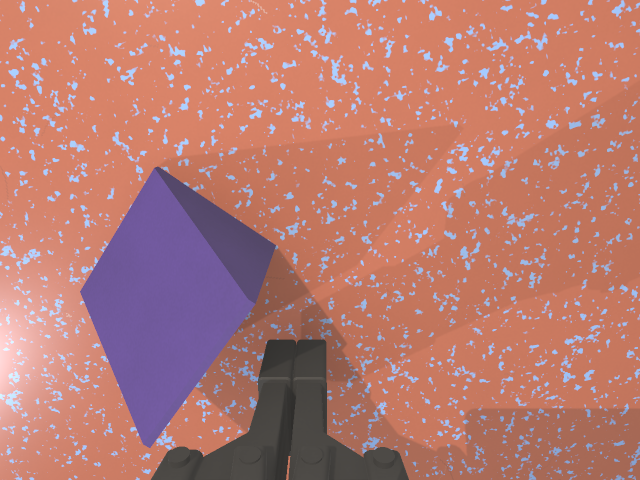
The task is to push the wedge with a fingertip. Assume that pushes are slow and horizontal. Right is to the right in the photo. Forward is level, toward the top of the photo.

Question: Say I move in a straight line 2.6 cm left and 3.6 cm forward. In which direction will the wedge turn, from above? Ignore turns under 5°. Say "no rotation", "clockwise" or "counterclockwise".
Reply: counterclockwise

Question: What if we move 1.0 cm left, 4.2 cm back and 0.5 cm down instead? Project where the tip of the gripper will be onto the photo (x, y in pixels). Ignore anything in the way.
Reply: [272, 467]
